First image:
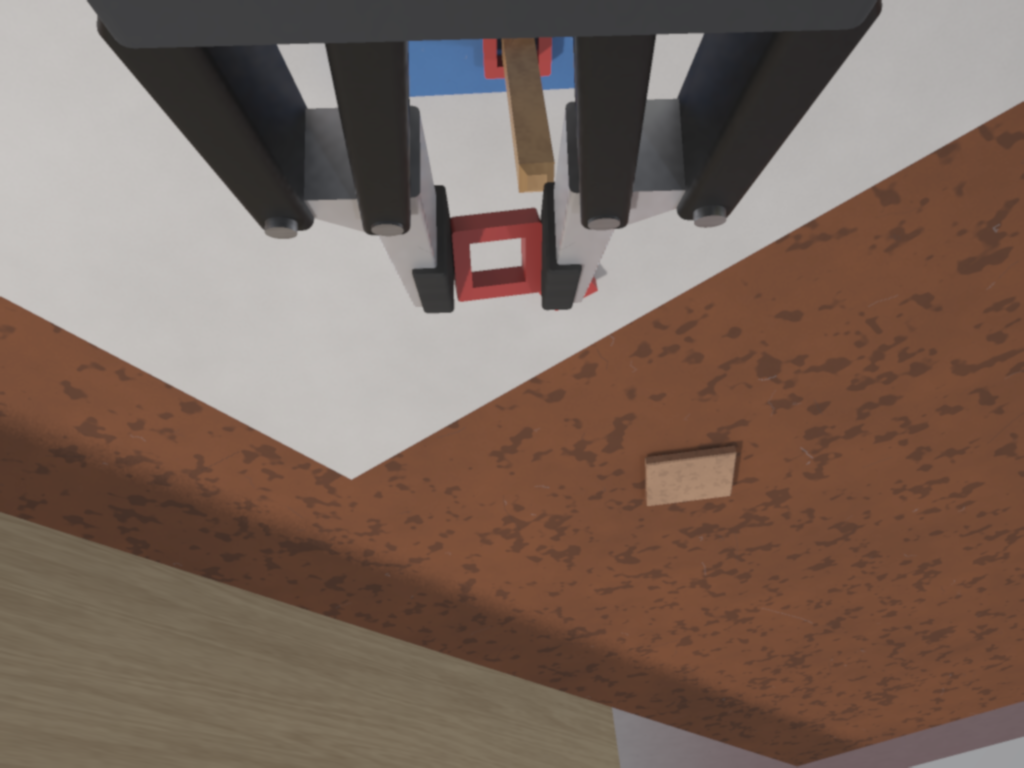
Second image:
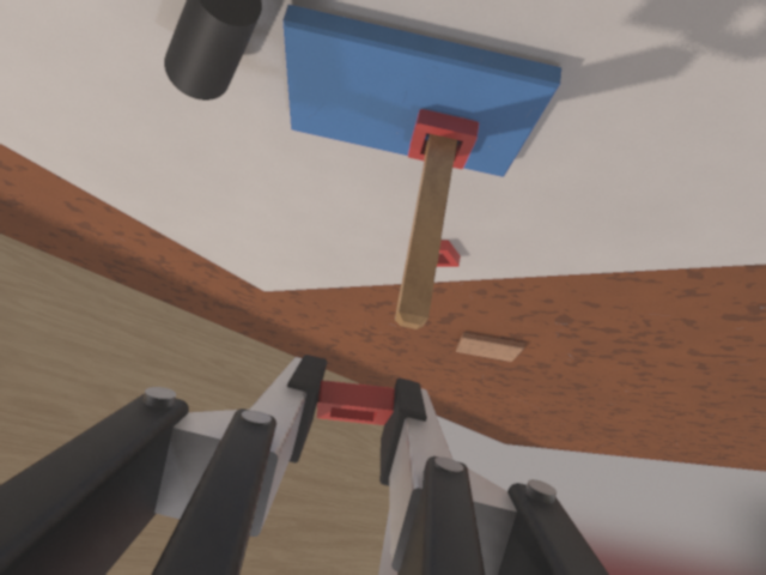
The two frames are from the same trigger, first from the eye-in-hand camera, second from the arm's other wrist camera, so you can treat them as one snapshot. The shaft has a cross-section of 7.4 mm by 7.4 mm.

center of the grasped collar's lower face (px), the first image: [494, 247]
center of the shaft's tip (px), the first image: [537, 182]
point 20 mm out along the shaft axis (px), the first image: [546, 248]
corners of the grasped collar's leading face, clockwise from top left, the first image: [448, 216], [536, 206], [536, 276], [454, 286]
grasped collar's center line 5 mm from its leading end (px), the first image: [498, 263]
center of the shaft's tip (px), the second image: [410, 325]
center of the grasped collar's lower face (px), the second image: [355, 392]
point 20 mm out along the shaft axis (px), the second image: [396, 406]
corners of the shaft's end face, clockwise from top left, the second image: [403, 321], [419, 324], [416, 329], [400, 325]
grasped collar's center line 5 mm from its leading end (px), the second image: [353, 414]
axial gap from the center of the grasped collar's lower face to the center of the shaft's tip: 18.9 mm
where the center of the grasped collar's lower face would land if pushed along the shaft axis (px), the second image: [370, 317]
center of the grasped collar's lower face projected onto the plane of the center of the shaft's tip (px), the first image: [489, 185]
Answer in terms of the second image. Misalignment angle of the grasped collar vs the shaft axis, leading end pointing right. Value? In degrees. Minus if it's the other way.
-6
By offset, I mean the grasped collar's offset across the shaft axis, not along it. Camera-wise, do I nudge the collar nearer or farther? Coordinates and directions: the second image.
farther
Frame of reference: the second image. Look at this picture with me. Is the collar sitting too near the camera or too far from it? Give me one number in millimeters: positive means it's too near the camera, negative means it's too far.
+0.8 mm
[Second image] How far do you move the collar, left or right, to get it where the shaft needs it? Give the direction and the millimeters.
10.0 mm right
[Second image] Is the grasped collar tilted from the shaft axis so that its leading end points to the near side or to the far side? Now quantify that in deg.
5° to the far side
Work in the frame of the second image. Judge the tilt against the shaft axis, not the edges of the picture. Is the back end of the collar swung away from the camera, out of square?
No
